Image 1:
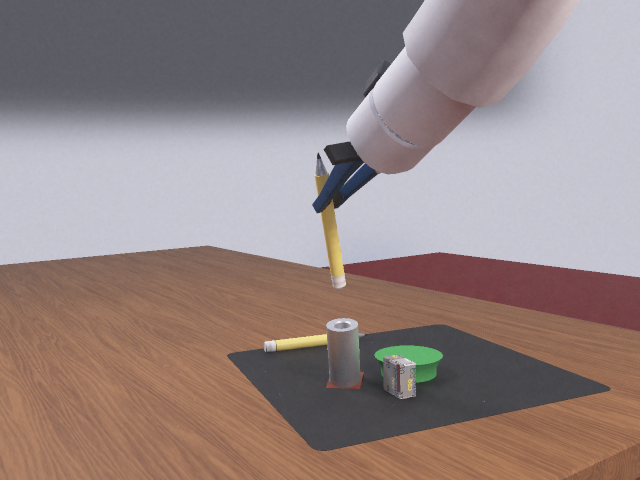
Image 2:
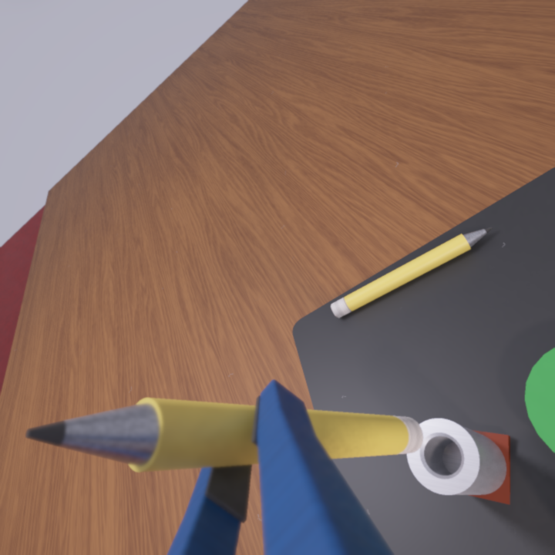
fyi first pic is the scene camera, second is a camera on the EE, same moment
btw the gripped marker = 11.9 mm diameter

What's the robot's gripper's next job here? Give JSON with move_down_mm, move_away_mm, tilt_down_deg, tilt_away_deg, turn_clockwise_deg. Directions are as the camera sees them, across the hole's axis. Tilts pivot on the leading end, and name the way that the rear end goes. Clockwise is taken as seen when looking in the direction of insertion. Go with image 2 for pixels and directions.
{"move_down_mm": 4.1, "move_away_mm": -1.4, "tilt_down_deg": -6, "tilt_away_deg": -4, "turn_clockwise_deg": 0}
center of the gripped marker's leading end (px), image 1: (339, 285)
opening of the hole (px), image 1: (342, 324)
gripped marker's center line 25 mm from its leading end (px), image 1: (335, 260)
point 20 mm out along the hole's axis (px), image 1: (340, 303)
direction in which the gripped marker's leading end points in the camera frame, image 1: [0.15, 0.92, 0.37]
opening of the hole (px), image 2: (441, 455)
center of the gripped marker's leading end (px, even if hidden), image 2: (408, 434)
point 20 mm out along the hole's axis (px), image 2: (425, 451)
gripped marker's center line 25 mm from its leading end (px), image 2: (372, 434)
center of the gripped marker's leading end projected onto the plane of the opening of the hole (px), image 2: (439, 443)
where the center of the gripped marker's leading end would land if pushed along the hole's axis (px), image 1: (341, 322)

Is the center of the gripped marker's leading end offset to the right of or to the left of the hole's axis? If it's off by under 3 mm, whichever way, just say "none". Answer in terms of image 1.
none
